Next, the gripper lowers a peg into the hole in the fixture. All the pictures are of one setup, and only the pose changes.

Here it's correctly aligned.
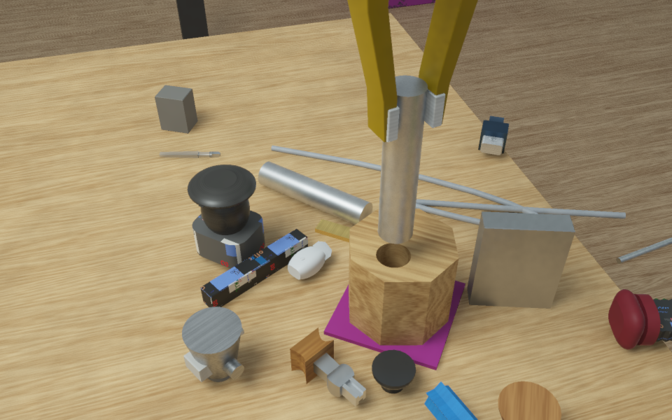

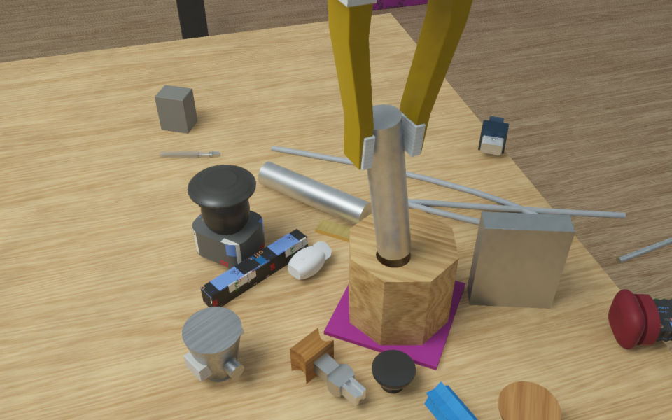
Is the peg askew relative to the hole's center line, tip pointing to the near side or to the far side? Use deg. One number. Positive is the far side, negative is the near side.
5
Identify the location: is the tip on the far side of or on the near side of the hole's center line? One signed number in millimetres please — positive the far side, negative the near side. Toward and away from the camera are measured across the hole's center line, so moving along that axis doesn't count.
0

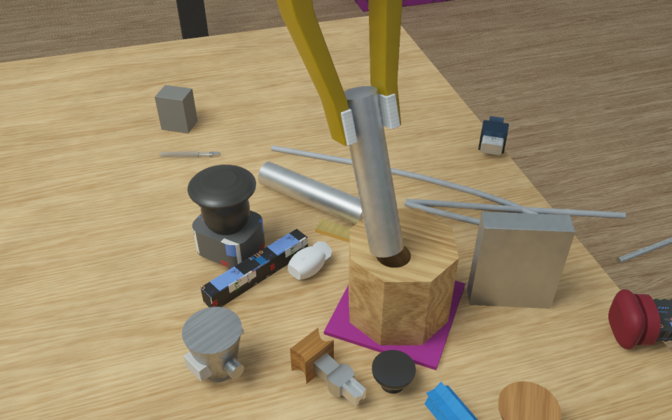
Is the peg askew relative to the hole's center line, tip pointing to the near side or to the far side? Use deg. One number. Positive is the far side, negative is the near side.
-12
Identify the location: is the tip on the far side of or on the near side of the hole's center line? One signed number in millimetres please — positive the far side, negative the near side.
-3

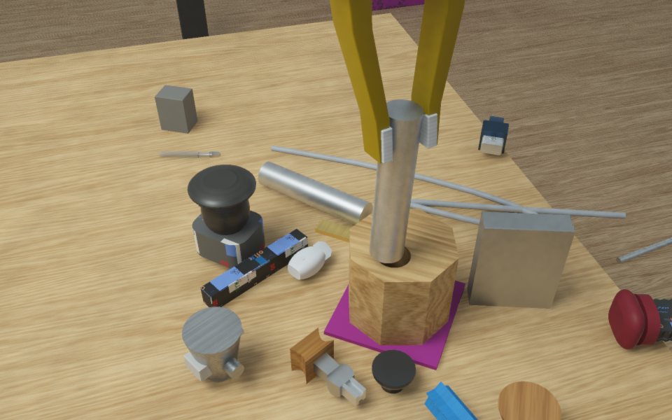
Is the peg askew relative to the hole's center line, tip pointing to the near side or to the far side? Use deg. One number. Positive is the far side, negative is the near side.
-1
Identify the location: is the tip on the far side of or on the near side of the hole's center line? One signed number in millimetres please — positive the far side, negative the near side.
-4

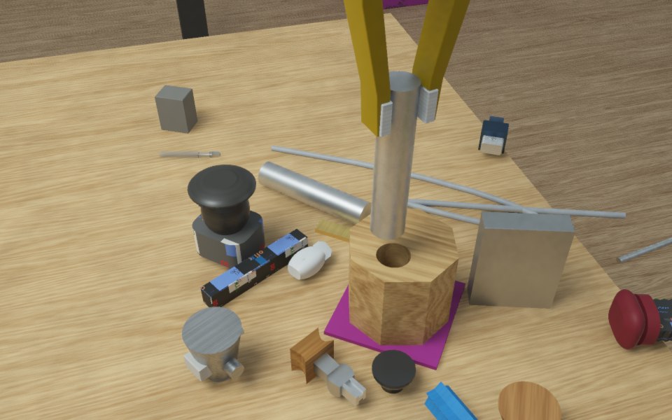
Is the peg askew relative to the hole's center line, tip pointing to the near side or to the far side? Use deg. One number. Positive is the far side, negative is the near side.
-1
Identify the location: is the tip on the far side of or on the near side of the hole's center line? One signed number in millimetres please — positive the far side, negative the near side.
2

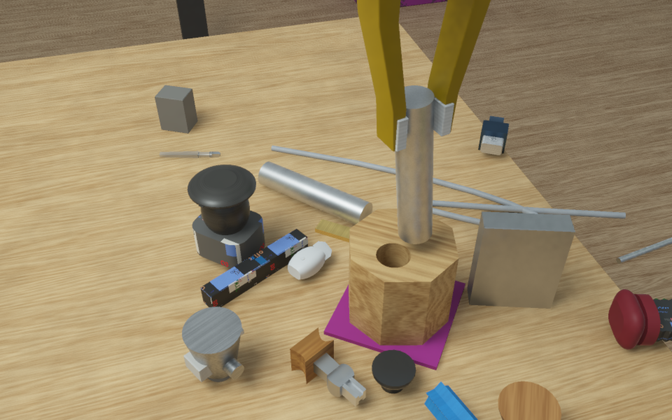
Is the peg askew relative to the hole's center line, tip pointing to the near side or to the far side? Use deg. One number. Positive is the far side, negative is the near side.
4
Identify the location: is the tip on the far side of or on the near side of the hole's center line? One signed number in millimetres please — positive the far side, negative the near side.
12

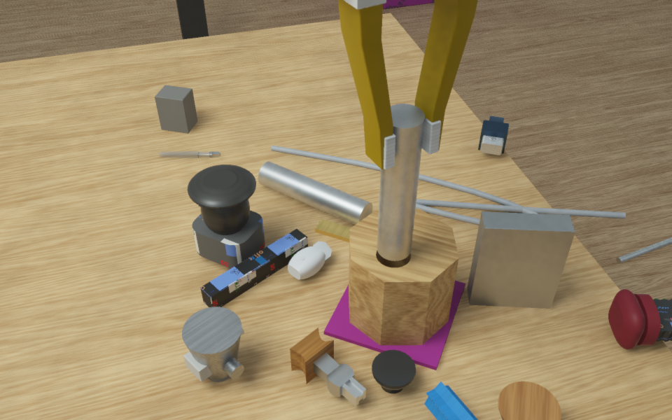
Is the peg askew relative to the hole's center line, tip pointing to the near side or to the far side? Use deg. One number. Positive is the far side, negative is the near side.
3
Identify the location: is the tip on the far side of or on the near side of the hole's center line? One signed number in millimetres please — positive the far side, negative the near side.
0

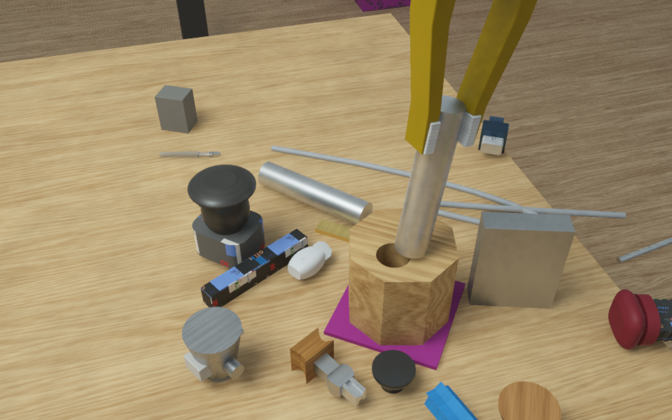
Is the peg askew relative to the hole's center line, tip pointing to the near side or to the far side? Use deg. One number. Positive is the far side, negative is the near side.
-6
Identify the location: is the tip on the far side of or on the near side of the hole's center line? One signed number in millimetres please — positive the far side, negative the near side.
6
